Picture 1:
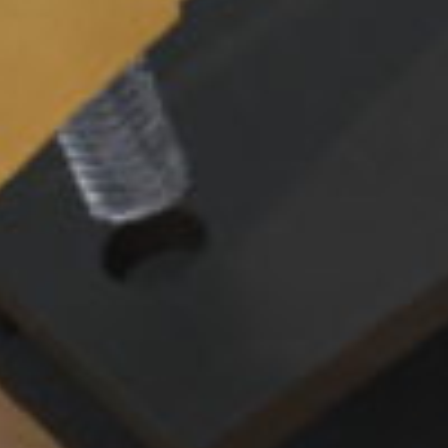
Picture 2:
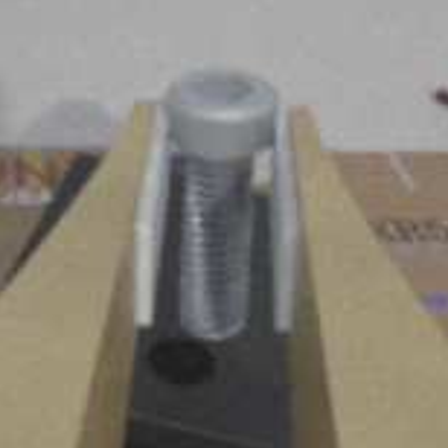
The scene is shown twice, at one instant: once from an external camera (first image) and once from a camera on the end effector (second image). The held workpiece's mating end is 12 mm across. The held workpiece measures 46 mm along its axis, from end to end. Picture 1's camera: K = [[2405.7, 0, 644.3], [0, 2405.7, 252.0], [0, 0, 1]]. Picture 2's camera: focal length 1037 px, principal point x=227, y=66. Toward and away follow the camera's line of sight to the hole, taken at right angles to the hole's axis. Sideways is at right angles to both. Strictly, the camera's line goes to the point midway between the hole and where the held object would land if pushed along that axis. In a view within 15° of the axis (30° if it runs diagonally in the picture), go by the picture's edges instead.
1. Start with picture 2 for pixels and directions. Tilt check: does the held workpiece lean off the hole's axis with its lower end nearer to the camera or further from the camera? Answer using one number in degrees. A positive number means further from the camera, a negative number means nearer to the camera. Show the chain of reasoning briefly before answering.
Lower end at x=213, y=319
30 mm back along its center line: x=219, y=175
If it were straight, that would be at x=241, y=182
The difference has a component of 3.5 px further from the camera
At about 3.19 px/mm, that's 3.5 / 3.19 = 1.1 mm
Its upper end leans asin(1.1 / 30) = 2° that way, so its lower end points nearer to the camera
Final answer: -2

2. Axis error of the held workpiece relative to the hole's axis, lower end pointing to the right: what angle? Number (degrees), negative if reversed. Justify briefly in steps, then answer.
Lower end at x=213, y=319
30 mm back along its center line: x=219, y=175
If it were straight, that would be at x=241, y=182
The difference has a component of 23.4 px to the left
At about 5.91 px/mm, that's 23.4 / 5.91 = 4.0 mm
Its upper end leans asin(4.0 / 30) = 8° that way, so its lower end points to the right
Final answer: 8

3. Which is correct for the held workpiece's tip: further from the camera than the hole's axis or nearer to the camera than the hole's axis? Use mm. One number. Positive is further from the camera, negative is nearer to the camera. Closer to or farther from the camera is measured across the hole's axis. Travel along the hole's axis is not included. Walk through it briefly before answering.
Picture 2: lower end at x=213, y=319, hole at x=181, y=360
Picture 1: lower end at x=139, y=192, hole at x=154, y=246
Let g be the gap along the axis, d the offset away from picture 2's camera, and s the offset to the right in picture 2
s ≈ 4.2 mm
In picture 2 it looks 8.1 mm out along the axis: 0.74 g + 0.67 d - 0.01 s = 8.1
In picture 1 it looks 0.6 mm across the axis (right is positive): 0.93 d + 0.38 s = 0.6
Solving: g = 12.0 mm, d = -1.1 mm
Final answer: -1.1
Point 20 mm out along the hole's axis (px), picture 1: x=105, y=119
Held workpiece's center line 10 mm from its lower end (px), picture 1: x=110, y=120
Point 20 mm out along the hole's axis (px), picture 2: x=197, y=276
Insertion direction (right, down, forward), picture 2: [-0.17, 0.88, 0.45]
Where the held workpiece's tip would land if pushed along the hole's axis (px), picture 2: x=203, y=369
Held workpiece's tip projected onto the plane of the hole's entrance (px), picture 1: x=168, y=267

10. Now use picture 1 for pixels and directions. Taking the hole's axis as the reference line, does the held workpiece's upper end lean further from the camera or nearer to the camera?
Further
